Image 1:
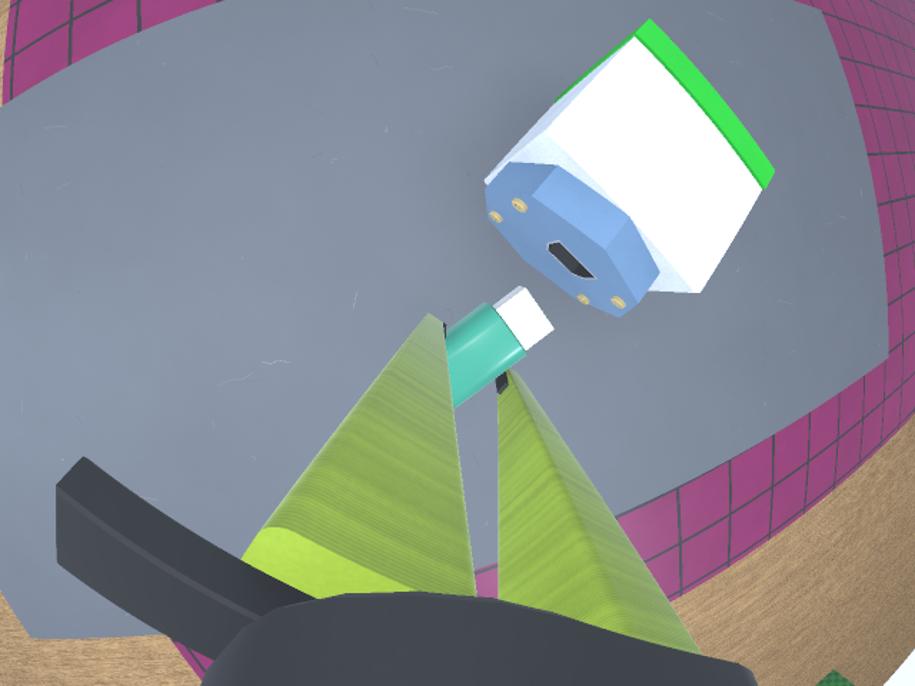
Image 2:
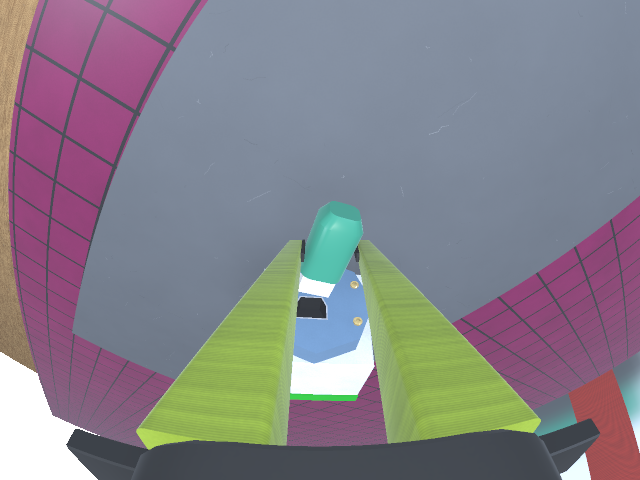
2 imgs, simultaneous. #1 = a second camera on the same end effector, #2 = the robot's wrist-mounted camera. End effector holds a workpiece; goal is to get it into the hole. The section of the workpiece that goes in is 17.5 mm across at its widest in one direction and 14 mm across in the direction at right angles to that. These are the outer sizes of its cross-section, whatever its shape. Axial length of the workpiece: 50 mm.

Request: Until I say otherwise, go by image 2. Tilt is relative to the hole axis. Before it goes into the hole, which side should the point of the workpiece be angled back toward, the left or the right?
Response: It should be angled back toward the right.
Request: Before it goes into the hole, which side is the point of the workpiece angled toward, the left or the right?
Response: It's angled toward the left.
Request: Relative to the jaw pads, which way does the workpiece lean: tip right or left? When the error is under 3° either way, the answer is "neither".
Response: Left
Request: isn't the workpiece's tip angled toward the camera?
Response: yes
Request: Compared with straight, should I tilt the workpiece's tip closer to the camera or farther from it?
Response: Farther from the camera.
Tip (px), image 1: [534, 305]
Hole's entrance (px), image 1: [568, 260]
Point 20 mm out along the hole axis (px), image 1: [534, 303]
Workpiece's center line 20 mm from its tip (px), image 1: [489, 340]
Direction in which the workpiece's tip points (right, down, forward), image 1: [0.80, -0.60, -0.03]
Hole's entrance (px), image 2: [311, 307]
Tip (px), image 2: [312, 285]
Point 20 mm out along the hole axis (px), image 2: [313, 286]
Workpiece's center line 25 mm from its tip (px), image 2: [327, 251]
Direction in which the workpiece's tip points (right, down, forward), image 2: [-0.31, 0.76, 0.56]
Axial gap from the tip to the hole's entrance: 20.4 mm
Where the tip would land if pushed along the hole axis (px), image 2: [309, 306]
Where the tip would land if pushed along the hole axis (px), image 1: [569, 262]
